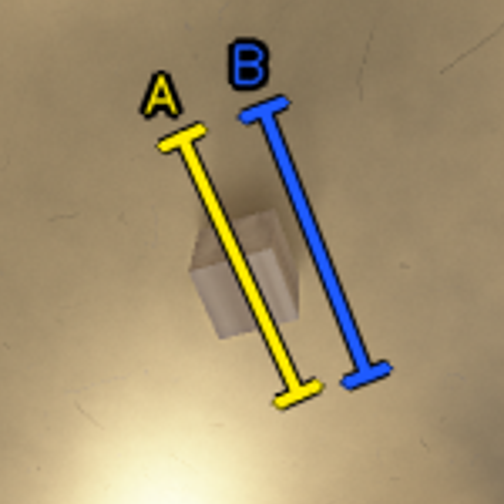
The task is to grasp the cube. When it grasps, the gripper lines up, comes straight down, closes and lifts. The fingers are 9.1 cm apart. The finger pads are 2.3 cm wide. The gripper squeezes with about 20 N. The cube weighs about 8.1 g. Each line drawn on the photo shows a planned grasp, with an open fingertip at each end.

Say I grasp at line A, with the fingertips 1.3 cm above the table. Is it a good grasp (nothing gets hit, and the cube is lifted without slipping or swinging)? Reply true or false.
true
